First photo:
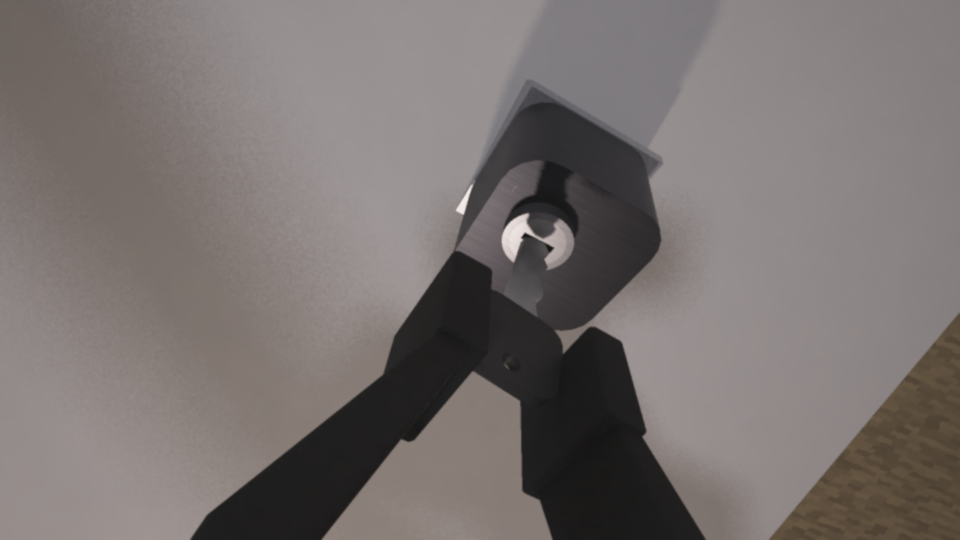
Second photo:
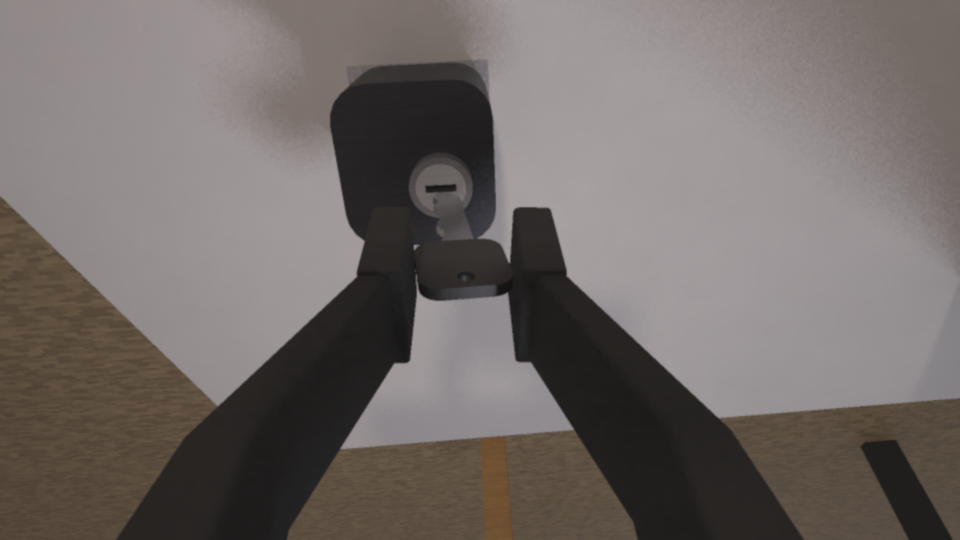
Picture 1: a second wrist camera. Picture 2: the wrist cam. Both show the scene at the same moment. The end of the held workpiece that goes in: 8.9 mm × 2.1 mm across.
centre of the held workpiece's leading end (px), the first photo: [538, 244]

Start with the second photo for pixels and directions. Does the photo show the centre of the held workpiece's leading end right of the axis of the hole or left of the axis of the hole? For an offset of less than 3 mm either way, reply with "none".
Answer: none

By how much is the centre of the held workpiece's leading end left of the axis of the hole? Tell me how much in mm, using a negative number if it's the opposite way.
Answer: -1

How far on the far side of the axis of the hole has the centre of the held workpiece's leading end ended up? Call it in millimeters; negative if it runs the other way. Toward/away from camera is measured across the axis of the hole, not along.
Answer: 1
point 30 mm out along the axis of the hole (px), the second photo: [436, 229]
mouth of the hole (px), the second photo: [440, 188]

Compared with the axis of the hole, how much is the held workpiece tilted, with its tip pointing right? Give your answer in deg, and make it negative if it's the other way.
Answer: -8

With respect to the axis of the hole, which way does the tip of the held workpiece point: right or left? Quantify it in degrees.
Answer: 8° left
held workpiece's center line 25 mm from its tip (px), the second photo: [453, 235]
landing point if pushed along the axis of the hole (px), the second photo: [442, 192]
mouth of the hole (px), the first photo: [537, 242]
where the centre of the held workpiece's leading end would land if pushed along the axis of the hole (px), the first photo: [538, 238]
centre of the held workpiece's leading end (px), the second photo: [442, 195]

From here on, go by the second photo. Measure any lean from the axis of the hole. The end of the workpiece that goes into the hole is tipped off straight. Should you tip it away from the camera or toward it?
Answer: away

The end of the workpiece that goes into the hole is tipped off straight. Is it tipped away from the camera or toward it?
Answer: toward
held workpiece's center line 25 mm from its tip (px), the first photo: [524, 299]
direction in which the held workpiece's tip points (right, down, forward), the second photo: [-0.17, -0.52, 0.83]

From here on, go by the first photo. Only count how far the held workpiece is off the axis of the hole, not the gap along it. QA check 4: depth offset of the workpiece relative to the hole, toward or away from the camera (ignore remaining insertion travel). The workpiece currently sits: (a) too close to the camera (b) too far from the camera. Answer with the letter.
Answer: a
